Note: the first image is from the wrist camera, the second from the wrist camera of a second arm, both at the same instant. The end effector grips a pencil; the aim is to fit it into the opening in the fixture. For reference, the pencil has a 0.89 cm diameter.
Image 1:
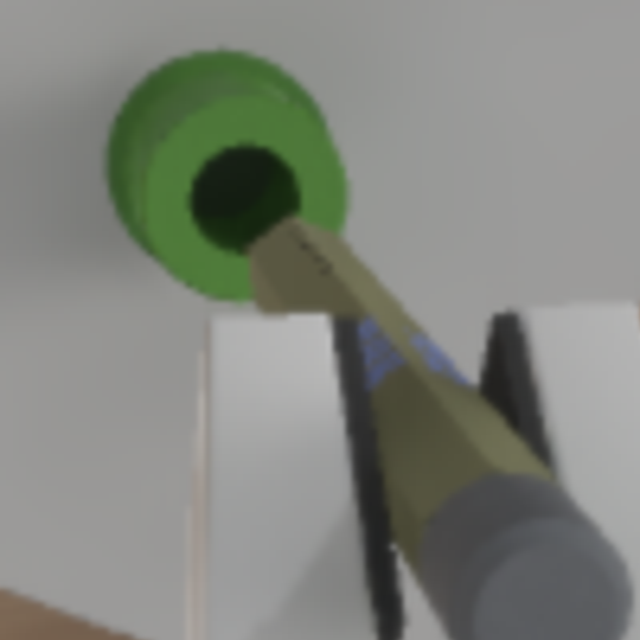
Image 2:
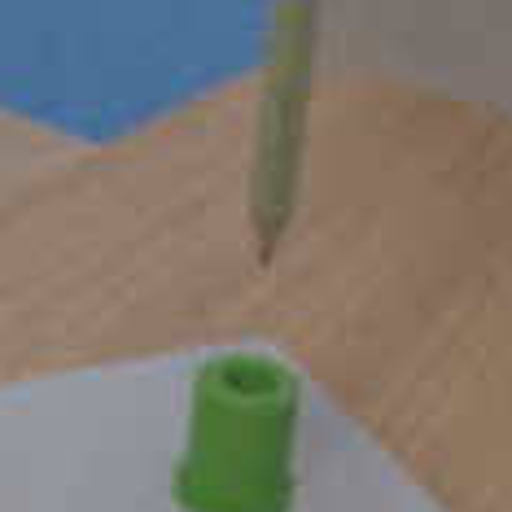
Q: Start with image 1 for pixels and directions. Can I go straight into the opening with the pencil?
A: Yes. It's lined up and straight, so guide it straight in.
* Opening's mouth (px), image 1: [245, 199]
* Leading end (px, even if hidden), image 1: [278, 244]
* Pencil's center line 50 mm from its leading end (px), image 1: [373, 375]
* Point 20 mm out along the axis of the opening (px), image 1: [269, 234]
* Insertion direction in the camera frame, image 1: [0.02, -0.07, 1.00]
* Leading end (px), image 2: [263, 265]
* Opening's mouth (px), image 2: [249, 379]
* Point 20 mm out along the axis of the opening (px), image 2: [261, 287]
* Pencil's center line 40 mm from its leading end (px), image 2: [289, 57]
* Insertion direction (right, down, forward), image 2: [-0.05, 0.81, 0.59]
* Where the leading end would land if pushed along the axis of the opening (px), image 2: [248, 379]
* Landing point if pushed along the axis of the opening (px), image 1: [247, 200]
